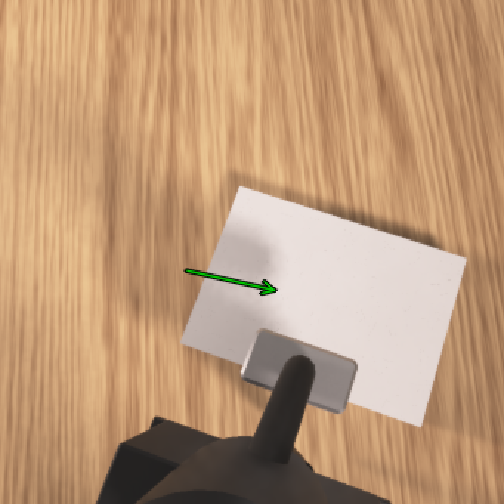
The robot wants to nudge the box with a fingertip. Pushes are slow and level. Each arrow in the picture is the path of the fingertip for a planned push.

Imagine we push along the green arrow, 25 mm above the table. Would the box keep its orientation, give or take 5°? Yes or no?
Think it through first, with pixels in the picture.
The push goes from (186, 270) to (274, 290).
In the picture, it goes mostly right.
The center of mass is at (325, 302).
The push's line passes through the center of mass.
Pushing right, through the center of mass, slides it with almost no turn.
Answer: Yes
